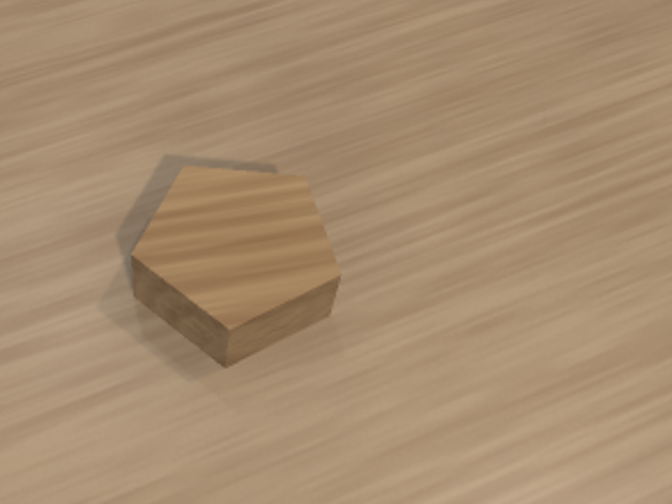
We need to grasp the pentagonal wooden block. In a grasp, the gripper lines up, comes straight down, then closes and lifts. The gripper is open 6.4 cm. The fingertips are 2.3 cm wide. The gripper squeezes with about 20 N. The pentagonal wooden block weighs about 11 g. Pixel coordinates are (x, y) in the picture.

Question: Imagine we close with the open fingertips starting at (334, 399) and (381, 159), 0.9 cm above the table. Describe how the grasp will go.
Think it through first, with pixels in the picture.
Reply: Way in: clear.
The fingers overlap it by 0.7 cm from their tips.
They only catch its edge, so the first finger pushes it aside.
Answer: A finger catches its edge, and pushes it aside.
